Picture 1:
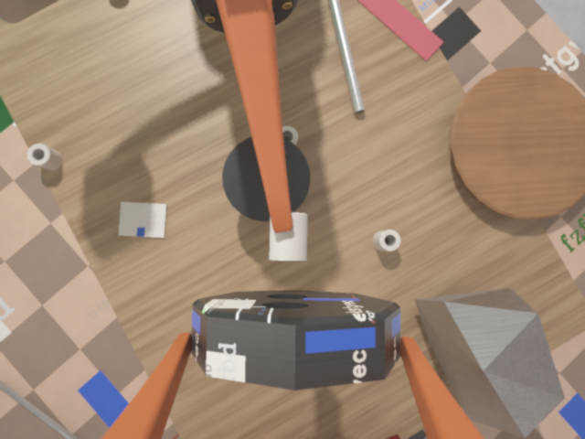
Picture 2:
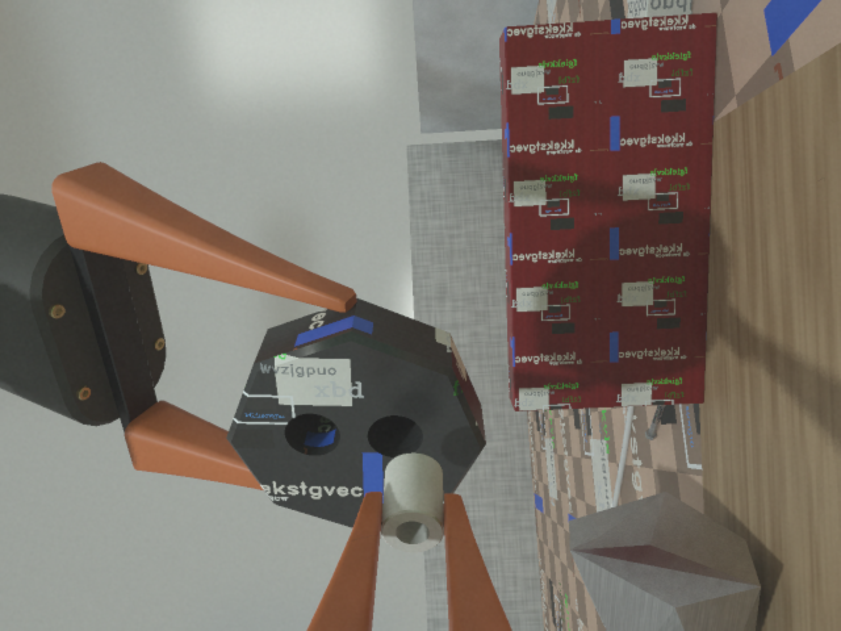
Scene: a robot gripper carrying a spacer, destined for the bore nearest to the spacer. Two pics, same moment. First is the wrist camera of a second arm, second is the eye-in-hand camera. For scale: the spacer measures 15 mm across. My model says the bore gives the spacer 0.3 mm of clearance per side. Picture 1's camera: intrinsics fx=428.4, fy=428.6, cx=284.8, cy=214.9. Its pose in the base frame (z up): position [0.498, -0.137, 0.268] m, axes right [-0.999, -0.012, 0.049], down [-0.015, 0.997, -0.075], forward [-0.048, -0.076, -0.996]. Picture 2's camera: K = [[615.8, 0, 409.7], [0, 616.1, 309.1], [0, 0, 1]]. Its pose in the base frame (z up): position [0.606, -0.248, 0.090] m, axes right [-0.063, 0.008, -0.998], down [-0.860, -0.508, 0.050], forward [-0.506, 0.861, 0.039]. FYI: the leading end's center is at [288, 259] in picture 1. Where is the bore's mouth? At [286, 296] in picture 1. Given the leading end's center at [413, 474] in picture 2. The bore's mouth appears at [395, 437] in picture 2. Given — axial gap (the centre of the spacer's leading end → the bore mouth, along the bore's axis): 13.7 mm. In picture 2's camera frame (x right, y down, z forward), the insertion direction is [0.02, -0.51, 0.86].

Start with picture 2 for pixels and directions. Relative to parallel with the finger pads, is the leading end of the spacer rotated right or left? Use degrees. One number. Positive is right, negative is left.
0

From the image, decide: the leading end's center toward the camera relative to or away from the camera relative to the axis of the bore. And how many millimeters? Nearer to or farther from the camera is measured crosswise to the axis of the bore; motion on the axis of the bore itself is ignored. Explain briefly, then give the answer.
Picture 2: leading end at [413, 474], bore at [395, 437]
Picture 1: leading end at [288, 259], bore at [286, 296]
Let g be the gap along the axis, d the offset away from picture 2's camera, and s the offset to the right in picture 2
s ≈ 5.4 mm
In picture 2 it looks 9.2 mm out along the axis: 0.67 g + 0.74 d - 0.02 s = 9.2
In picture 1 it looks 14.3 mm out along the axis: 0.99 g - 0.01 d + 0.12 s = 14.3
Solving: g = 13.8 mm, d = 0.1 mm
Final answer: Away, 0.1 mm
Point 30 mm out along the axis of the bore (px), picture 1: [287, 218]
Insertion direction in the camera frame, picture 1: [-0.01, 1.00, -0.06]
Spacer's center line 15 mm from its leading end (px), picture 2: [412, 521]
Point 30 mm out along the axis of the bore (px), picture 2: [390, 523]
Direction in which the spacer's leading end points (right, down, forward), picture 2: [0.02, -0.52, 0.86]
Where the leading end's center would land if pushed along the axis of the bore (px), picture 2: [414, 437]
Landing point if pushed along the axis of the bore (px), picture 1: [287, 294]
